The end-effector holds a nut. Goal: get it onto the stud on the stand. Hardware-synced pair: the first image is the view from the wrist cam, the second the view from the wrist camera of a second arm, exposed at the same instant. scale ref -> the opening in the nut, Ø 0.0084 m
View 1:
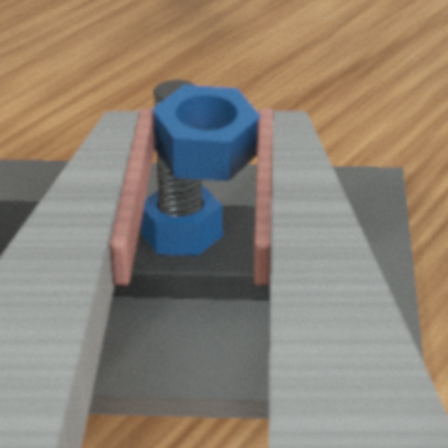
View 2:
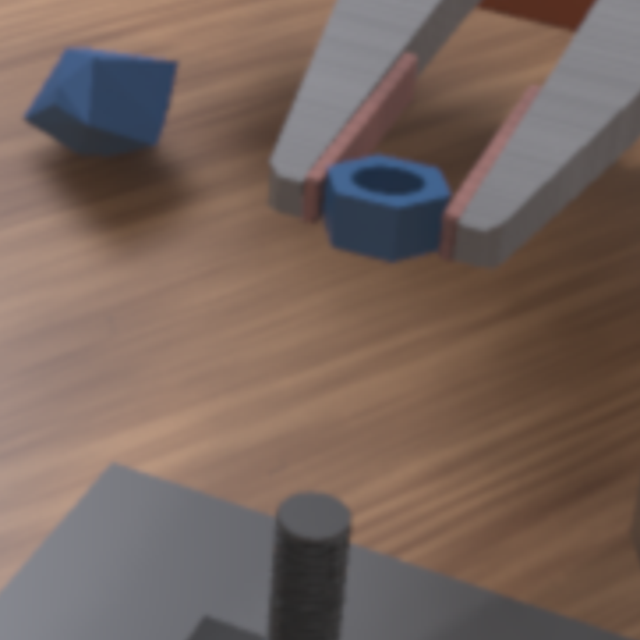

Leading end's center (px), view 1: (206, 152)
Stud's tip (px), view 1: (175, 88)
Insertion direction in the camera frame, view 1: [0.00, 0.90, 0.44]
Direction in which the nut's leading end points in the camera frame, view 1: [-0.05, 0.83, 0.56]
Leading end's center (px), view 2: (382, 236)
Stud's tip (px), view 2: (314, 514)
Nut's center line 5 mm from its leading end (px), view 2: (386, 195)
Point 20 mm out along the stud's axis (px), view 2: (329, 351)
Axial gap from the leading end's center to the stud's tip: 9 mm
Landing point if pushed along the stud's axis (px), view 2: (375, 301)
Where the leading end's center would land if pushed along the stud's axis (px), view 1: (207, 207)
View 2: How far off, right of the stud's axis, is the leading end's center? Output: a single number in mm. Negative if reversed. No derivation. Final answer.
+4
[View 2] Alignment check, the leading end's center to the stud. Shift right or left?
Left
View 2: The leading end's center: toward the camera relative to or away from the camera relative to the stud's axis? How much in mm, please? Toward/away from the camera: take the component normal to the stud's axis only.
39 mm away
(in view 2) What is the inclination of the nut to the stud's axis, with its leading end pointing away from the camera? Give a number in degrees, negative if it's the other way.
-8.4
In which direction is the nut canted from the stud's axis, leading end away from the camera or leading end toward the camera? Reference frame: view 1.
Away
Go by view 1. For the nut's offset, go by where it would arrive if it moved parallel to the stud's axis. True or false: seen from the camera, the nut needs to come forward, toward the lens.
False
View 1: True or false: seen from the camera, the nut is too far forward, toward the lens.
True
